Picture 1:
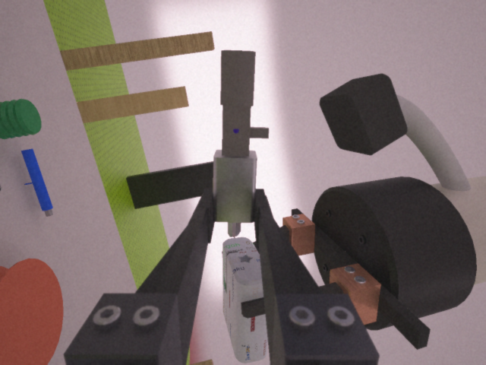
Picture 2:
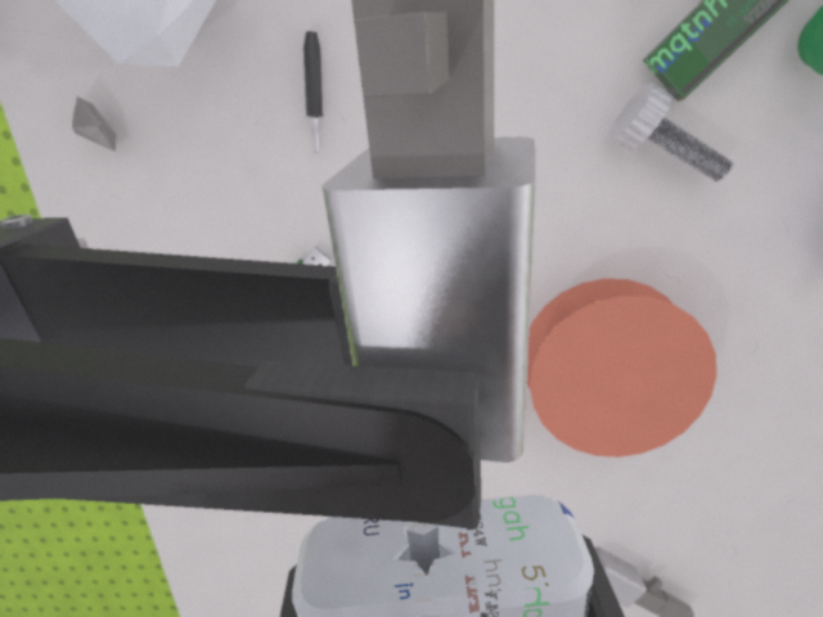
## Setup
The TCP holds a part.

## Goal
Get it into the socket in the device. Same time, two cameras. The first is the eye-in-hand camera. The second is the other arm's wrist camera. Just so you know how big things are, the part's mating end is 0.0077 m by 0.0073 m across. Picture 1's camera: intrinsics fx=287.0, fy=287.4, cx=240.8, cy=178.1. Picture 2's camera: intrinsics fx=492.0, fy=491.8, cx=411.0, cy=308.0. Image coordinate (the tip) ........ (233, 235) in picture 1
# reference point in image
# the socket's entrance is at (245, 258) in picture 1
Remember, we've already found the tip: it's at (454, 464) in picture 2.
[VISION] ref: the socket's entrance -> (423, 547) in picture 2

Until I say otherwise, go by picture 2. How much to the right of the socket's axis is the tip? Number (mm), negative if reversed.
5.9
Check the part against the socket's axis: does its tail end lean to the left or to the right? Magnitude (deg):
0.7° right
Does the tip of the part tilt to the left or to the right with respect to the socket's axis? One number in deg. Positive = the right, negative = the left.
-0.7
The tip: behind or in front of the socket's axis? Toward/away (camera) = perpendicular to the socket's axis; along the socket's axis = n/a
behind
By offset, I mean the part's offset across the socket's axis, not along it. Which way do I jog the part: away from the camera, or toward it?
toward
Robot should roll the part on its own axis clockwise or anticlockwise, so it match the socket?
anticlockwise
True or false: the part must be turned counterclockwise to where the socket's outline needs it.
True
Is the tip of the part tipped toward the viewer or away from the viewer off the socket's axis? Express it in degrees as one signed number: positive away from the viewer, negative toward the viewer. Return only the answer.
1.2
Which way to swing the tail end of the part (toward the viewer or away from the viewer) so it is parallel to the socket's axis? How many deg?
1.2° away
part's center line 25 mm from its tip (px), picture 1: (234, 192)
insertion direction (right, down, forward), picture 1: [-0.02, 0.95, 0.31]
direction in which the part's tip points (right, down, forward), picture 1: [-0.03, 0.96, 0.29]
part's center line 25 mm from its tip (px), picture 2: (447, 324)
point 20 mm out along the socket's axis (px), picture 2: (411, 451)
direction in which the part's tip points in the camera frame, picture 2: [0.08, 0.86, 0.50]
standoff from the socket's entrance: 11.1 mm
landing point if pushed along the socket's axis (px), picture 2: (458, 513)
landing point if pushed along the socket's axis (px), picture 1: (233, 253)
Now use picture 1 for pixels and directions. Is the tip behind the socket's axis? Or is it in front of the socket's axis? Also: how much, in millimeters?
4.4 mm behind
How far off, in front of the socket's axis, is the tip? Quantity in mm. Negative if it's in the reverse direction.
-4.4
